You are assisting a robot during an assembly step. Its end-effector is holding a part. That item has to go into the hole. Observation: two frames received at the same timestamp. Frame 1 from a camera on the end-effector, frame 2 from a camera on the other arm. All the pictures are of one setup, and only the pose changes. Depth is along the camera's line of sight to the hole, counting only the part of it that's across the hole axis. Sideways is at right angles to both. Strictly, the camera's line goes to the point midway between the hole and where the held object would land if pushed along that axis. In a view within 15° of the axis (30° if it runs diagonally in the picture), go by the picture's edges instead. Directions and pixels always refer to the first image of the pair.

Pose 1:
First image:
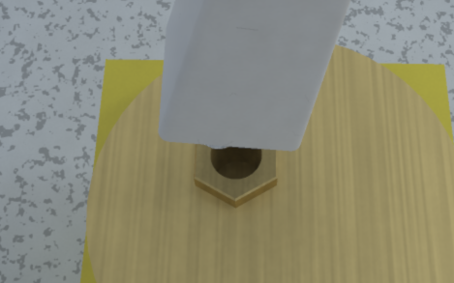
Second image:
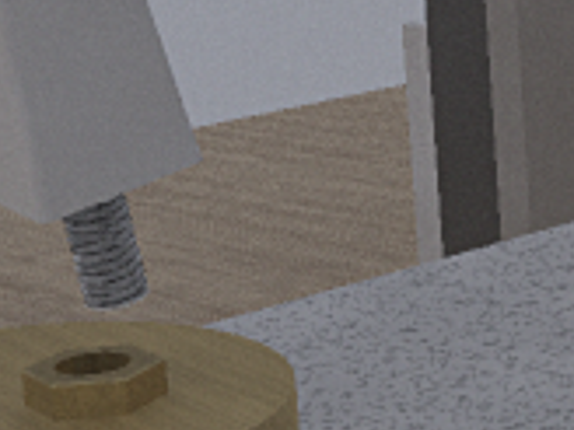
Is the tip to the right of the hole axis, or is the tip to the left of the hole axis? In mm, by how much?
Left, 3.7 mm
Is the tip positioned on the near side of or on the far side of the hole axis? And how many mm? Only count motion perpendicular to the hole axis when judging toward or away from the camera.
Far side, 2.7 mm
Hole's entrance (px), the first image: (236, 154)

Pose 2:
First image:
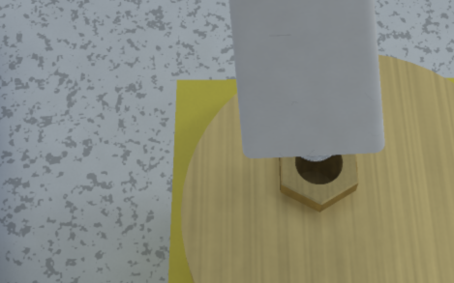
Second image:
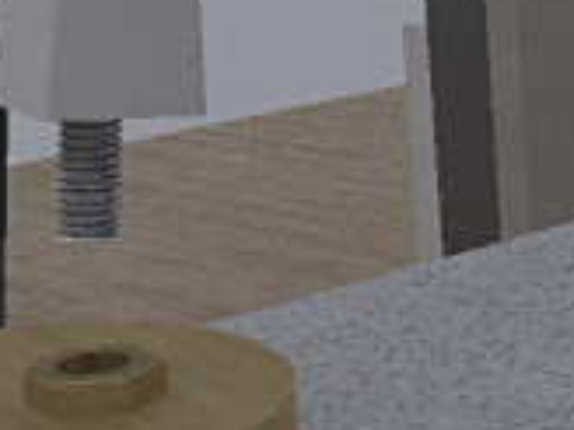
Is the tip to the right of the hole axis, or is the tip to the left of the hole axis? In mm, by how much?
Left, 1.6 mm
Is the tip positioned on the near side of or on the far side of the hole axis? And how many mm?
Near side, 3.4 mm
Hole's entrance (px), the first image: (319, 162)

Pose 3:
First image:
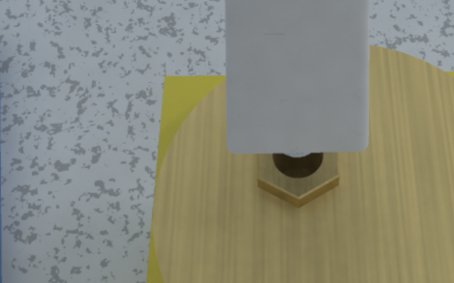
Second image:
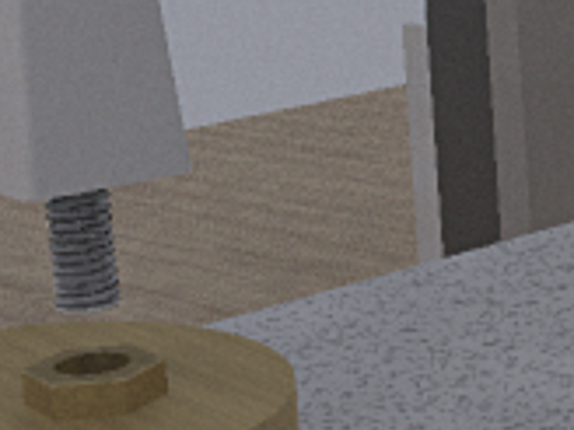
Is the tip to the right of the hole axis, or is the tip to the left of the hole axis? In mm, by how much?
Left, 0.2 mm
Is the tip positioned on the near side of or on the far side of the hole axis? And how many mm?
0.0 mm
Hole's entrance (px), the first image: (297, 154)

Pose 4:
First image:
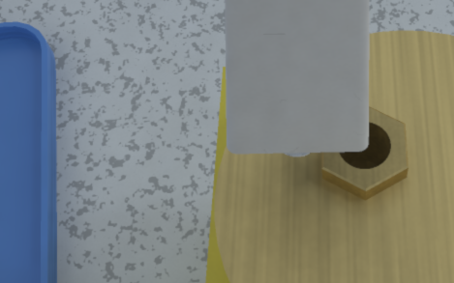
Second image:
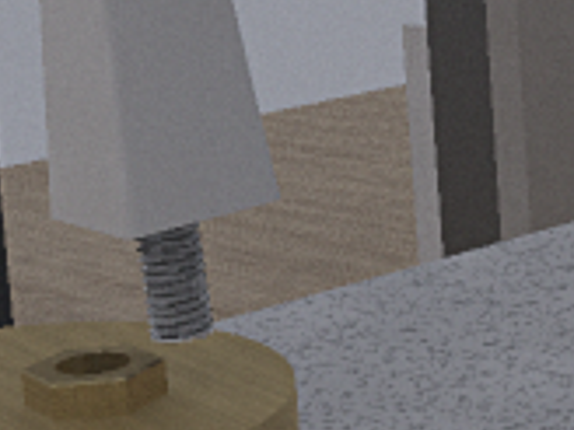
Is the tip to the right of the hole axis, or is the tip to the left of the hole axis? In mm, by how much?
Left, 14.5 mm
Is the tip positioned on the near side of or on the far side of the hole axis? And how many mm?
Far side, 1.4 mm
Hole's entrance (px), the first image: (364, 144)

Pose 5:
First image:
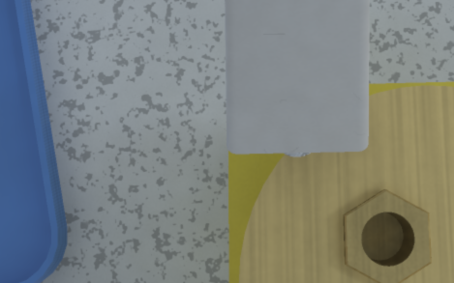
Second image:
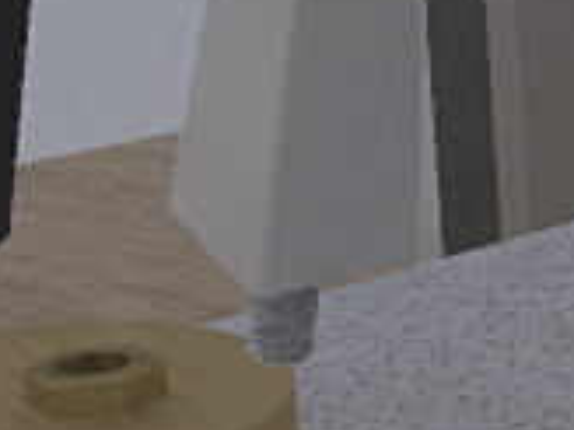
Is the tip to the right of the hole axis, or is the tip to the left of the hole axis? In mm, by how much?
Left, 19.6 mm
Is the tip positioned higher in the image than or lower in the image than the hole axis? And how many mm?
Higher, 21.6 mm
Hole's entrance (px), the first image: (388, 238)

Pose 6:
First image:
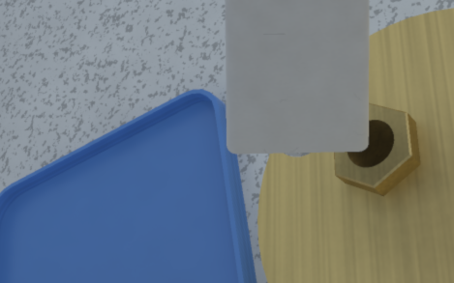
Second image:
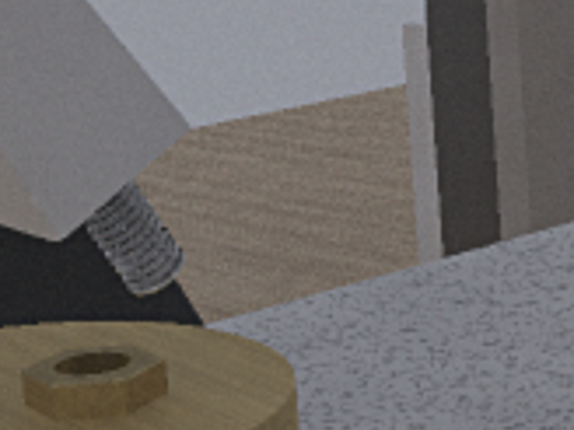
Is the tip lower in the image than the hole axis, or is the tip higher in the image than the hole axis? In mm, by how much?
Lower, 9.5 mm
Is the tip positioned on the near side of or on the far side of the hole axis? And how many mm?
Far side, 7.8 mm
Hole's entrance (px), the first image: (370, 143)
